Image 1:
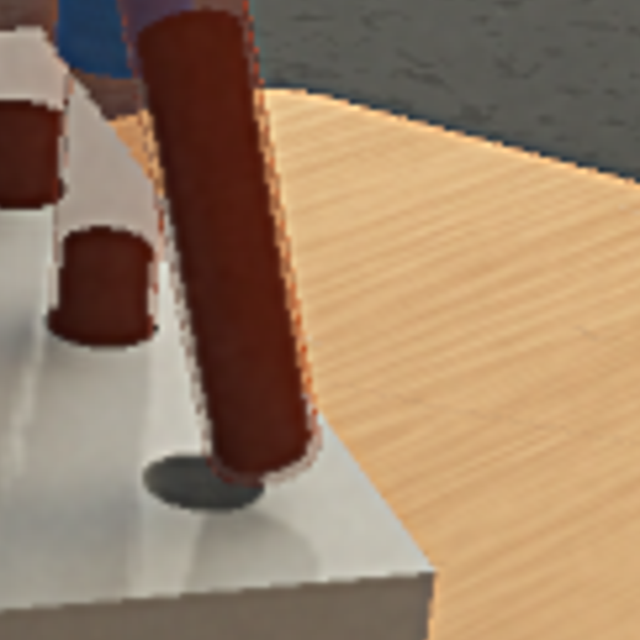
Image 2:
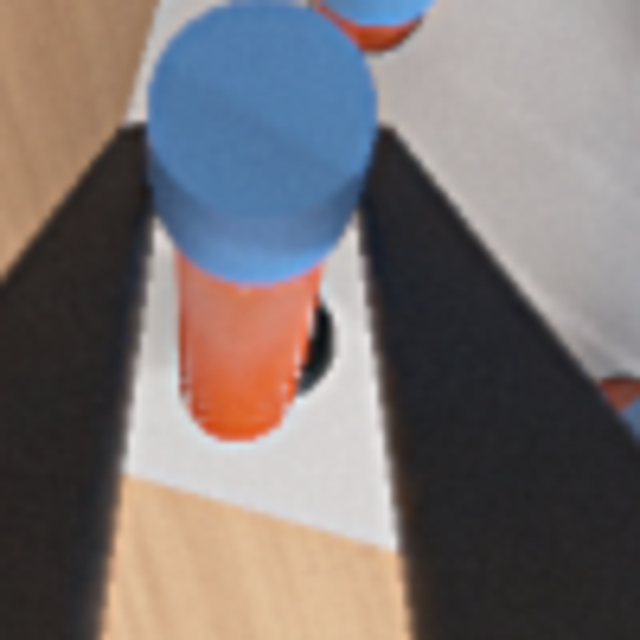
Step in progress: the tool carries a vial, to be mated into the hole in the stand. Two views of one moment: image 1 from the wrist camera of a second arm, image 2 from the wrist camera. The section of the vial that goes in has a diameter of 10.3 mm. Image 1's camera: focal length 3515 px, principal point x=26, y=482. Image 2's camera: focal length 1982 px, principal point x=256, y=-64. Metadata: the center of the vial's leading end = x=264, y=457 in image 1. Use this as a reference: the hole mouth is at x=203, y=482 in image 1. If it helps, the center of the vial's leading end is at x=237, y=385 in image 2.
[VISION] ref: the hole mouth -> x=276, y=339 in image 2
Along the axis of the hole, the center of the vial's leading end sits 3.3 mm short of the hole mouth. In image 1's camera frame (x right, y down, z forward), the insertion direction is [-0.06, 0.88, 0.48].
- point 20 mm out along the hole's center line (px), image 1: x=222, y=279
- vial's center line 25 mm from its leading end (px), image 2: x=243, y=322
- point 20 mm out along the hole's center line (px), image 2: x=272, y=348
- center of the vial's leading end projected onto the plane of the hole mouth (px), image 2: x=239, y=383
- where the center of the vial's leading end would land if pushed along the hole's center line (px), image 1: x=261, y=490
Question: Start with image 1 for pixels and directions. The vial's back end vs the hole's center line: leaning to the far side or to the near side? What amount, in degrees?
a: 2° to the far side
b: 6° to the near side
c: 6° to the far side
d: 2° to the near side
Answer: b
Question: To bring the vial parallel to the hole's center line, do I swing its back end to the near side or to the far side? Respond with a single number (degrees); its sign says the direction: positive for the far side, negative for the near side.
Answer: 6
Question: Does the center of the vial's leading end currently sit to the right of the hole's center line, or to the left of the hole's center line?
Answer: right
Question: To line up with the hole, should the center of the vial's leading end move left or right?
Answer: left
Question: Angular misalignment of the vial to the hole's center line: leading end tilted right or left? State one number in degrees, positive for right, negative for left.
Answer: 13
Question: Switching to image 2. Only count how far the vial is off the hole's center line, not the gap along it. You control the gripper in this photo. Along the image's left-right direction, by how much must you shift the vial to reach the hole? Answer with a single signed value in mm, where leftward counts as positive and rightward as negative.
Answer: -3.4 mm
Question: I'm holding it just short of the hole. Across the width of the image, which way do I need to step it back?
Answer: To the right.
